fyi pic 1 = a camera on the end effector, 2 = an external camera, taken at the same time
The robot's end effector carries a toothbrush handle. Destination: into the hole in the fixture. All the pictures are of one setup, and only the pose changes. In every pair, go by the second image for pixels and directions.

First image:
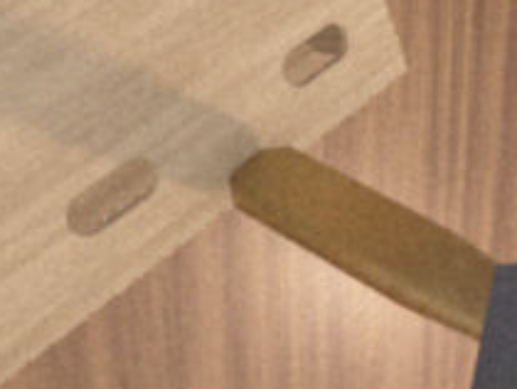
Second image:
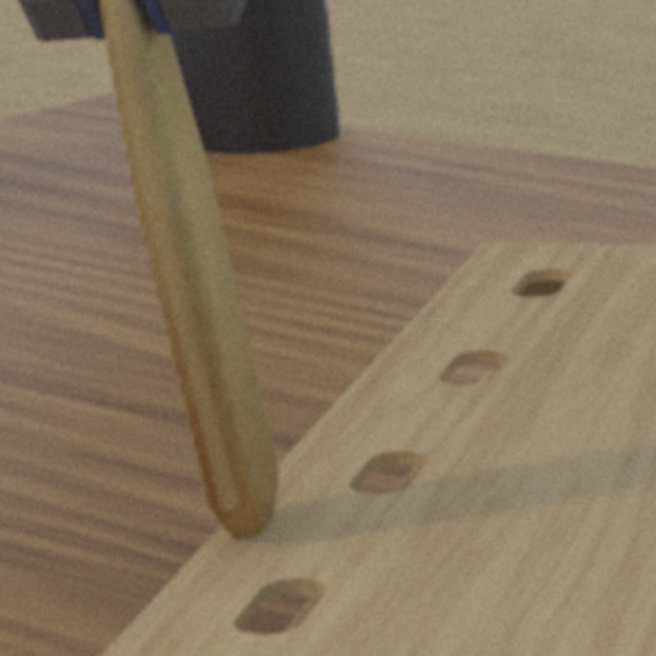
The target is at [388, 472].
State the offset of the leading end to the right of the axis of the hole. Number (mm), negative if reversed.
-15
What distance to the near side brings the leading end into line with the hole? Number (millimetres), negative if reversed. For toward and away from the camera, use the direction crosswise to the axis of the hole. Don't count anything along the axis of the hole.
-16
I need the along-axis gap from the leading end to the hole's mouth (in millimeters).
0 mm

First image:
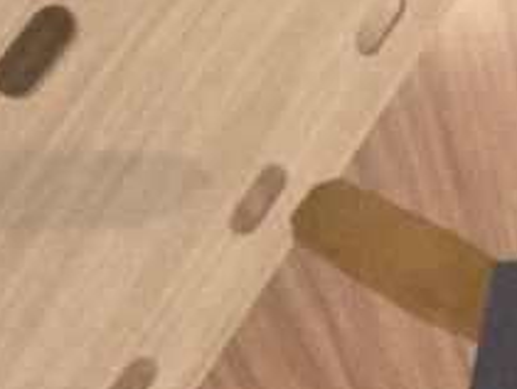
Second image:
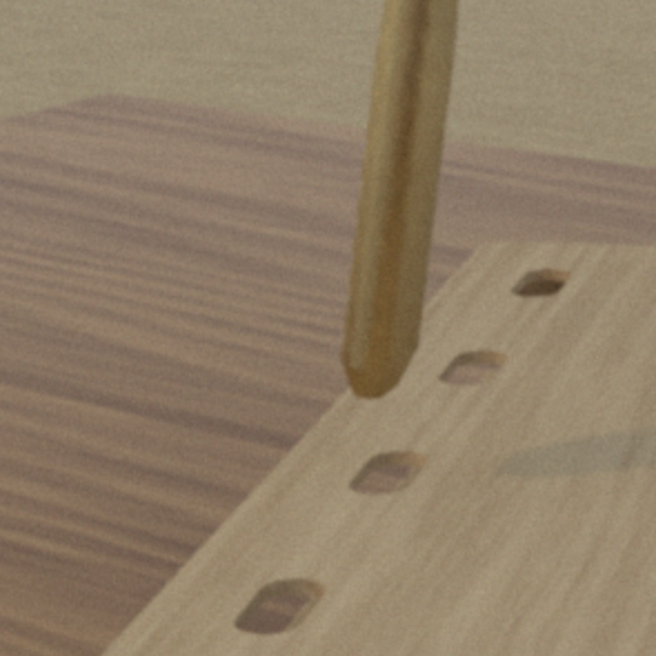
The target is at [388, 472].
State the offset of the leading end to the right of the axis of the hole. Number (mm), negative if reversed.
-1
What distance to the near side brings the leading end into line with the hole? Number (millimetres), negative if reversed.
-3
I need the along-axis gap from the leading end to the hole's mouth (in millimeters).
11 mm

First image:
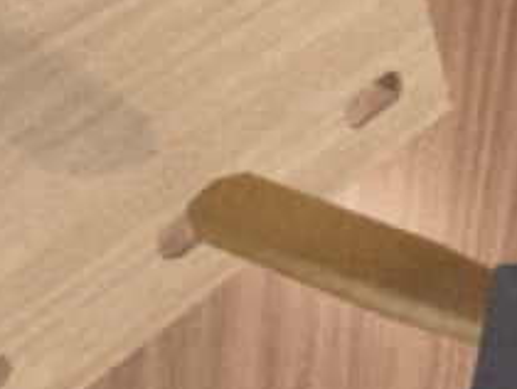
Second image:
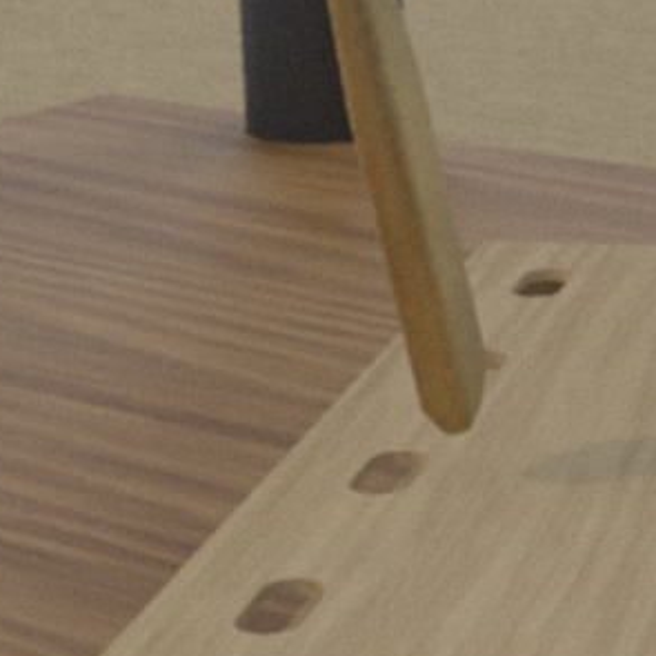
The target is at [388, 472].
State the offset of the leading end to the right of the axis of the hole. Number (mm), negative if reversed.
8
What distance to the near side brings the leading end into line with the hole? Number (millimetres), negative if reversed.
-3
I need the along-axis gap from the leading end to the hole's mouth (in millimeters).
7 mm
